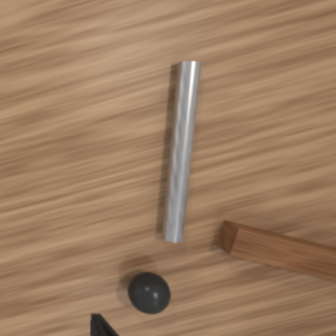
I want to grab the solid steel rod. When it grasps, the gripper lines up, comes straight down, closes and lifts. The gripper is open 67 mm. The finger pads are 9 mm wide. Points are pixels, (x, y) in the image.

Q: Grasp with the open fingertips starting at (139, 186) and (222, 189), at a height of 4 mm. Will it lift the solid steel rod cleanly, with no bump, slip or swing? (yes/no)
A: yes
